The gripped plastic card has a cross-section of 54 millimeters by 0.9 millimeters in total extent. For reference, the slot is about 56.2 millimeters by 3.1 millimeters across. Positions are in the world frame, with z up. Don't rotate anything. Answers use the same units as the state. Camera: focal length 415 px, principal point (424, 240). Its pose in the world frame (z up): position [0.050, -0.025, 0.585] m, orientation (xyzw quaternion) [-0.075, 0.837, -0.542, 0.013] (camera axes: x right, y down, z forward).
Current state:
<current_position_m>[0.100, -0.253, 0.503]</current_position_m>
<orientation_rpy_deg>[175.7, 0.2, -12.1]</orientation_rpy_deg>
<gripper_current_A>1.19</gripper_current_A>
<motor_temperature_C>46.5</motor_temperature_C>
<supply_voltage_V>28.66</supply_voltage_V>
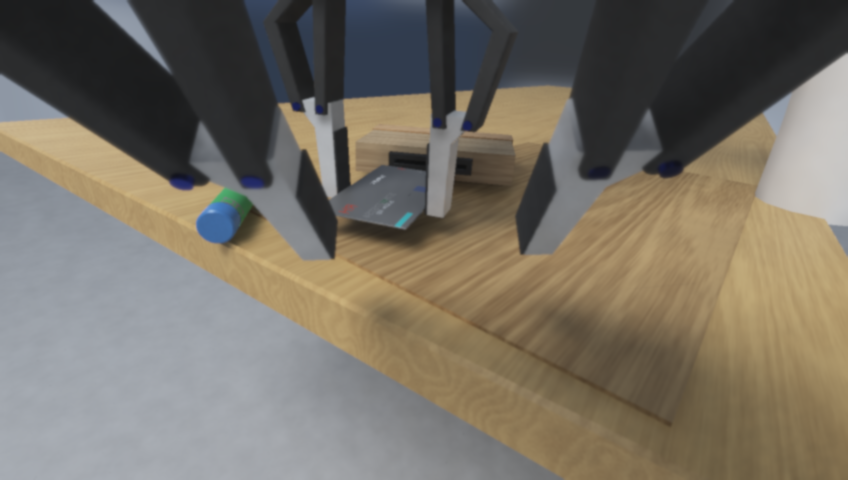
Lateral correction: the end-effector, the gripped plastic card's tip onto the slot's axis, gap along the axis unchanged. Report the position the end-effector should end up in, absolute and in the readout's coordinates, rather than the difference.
[0.096, -0.253, 0.499]
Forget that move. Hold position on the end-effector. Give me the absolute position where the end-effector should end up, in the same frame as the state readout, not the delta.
[0.100, -0.253, 0.503]
